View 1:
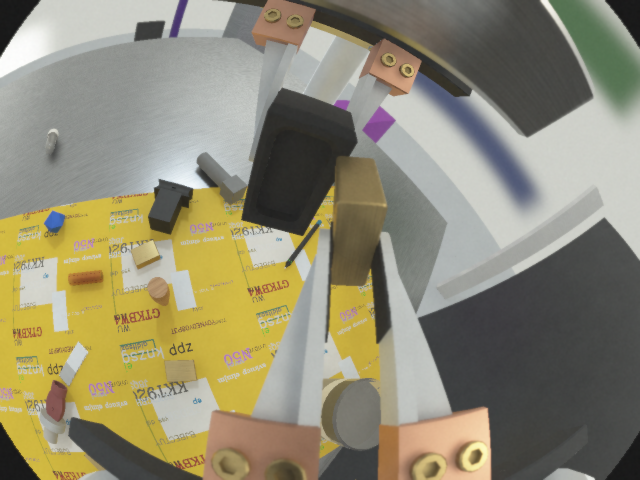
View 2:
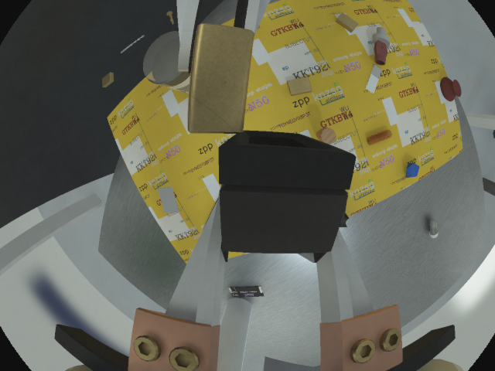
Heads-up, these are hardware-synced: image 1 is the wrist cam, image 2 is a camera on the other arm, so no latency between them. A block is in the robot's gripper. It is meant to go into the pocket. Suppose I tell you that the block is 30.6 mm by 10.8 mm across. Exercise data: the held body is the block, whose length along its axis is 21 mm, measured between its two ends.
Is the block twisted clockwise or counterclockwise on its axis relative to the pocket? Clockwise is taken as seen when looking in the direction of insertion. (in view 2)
Counterclockwise
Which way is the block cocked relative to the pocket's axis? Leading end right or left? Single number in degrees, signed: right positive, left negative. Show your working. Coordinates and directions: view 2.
Leading end at (207, 123)
20 mm back along its center line: (214, 50)
If it were straight, that would be at (210, 52)
The difference has a component of 5.4 px right
At about 3.8 px/mm, that's 5.4 / 3.8 = 1.4 mm
Its rear end leans asin(1.4 / 20) = 4° that way, so its leading end points left
Final answer: -4
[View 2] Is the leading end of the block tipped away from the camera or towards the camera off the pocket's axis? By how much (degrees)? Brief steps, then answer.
Leading end at (207, 123)
20 mm back along its center line: (214, 50)
If it were straight, that would be at (210, 52)
The difference has a component of 2.7 px towards the camera
At about 1.44 px/mm, that's 2.7 / 1.44 = 1.9 mm
Its rear end leans asin(1.9 / 20) = 5° that way, so its leading end points away from the camera
Final answer: Away, 5 degrees
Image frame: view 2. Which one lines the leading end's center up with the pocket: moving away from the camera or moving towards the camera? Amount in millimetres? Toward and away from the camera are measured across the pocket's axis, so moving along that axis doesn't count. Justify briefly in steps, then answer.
View 2: leading end at (207, 123), pocket at (277, 136)
View 1: leading end at (350, 200), pocket at (288, 187)
Let g be the gap along the axis, d the offset away from view 2's camera, and s the offset to the right in view 2
s ≈ -19.3 mm
In view 2 it looks 2.8 mm out along the axis: 1.0 g + 0.08 d + 0.02 s = 2.8
In view 1 it looks 0.5 mm out along the axis: 0.65 g + 0.75 d - 0.06 s = 0.5
Solving: g = 3.5 mm, d = -3.9 mm
Final answer: Away, 3.9 mm
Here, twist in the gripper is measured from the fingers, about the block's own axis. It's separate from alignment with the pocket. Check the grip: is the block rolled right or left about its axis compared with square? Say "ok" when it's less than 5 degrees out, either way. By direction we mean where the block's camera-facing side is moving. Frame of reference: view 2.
ok
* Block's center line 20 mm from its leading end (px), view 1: (353, 249)
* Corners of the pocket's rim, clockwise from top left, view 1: (278, 129), (337, 149), (296, 228), (252, 216)
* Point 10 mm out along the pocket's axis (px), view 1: (284, 209)
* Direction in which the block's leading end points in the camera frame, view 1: [0.05, -0.73, 0.69]
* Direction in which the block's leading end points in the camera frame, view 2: [-0.11, 0.89, 0.44]
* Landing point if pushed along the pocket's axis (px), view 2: (207, 135)
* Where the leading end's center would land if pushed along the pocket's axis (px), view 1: (350, 193)
